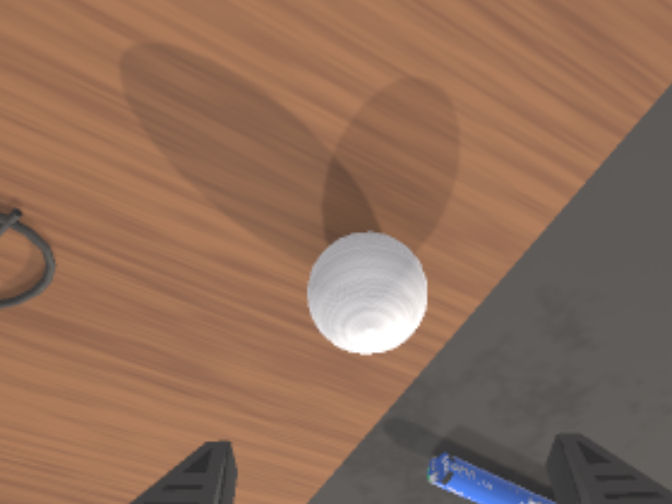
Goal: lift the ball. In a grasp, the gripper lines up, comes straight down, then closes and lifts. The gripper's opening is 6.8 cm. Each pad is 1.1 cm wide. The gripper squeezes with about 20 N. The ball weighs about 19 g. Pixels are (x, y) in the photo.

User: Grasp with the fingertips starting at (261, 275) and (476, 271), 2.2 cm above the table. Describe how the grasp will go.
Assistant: It's held firmly, and lifts cleanly.
